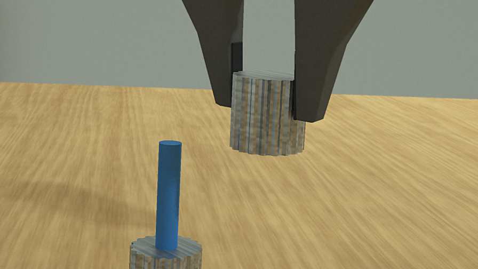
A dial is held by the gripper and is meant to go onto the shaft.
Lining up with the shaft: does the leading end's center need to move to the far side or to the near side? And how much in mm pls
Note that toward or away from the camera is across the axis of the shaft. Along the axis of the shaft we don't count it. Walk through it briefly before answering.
Leading end at [266, 147], shaft at [170, 142]
Gap along the axis ≈ 0.3 mm
Pushed straight on, it lands at [266, 148]
Its miss has a component of 0.9 px to the near side
Scale that way ≈ 0.7 px/mm
Offset = 0.9 / 0.7 = 1.3 mm
Final answer: 1.3 mm to the far side
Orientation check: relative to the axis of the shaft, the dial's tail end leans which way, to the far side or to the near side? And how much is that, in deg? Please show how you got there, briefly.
If it were straight, the dial would be seen about 78° from end-on
It's seen about 77° from end-on
Its tail end leans 78 - 77 = 1° to the near side, so its leading end points to the far side
Final answer: 1° to the near side
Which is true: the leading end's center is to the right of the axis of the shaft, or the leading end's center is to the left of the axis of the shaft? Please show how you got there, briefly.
Leading end at [266, 147], shaft at [170, 142]
Gap along the axis ≈ 0.3 mm
Pushed straight on, it lands at [266, 148]
Its miss has a component of 96.3 px right
Scale that way ≈ 3.36 px/mm
Offset = 96.3 / 3.36 = 28.7 mm
Final answer: Right
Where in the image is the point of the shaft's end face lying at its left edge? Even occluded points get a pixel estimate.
[158, 142]
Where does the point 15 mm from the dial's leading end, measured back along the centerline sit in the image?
[269, 97]
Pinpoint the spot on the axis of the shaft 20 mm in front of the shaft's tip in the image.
[173, 75]
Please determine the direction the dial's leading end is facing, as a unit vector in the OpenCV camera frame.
[-0.05, 0.98, 0.21]
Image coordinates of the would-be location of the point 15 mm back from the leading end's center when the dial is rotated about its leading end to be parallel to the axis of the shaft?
[269, 97]
